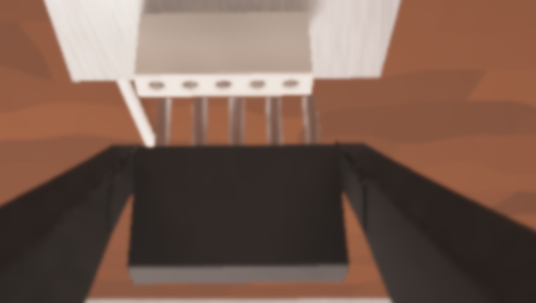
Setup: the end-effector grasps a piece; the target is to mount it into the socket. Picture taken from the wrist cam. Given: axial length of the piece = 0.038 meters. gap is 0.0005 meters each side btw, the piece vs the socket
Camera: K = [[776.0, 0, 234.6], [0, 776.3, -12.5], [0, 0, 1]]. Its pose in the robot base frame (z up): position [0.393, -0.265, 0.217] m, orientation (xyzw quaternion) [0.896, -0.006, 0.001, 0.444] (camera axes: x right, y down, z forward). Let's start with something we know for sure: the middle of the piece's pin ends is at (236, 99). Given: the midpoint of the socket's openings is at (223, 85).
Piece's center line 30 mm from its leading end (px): (237, 233)
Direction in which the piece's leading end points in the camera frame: [-0.01, -0.78, 0.63]
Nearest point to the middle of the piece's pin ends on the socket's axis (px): (223, 122)
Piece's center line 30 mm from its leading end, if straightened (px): (237, 234)
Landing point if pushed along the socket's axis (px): (236, 60)
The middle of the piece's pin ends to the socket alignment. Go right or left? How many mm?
Left, 3 mm
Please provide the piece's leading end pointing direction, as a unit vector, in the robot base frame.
[0.00, -0.03, -1.00]
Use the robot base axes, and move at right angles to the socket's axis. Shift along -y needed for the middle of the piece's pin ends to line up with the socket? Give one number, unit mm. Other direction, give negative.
+11
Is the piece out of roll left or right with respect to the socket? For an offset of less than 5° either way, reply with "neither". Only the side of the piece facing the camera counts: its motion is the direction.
neither
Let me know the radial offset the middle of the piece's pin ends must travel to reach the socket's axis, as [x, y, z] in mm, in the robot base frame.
[-3.1, -10.9, 0.0]
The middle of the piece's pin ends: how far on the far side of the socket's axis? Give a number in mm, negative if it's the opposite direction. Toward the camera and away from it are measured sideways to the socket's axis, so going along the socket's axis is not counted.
-11
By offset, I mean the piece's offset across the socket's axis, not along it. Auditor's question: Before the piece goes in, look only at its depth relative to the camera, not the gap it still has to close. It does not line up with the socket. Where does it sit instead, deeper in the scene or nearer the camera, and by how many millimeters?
Nearer the camera, 11 mm
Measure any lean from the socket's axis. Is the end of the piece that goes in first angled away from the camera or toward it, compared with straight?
away
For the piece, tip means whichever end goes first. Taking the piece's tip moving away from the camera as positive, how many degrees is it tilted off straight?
2°
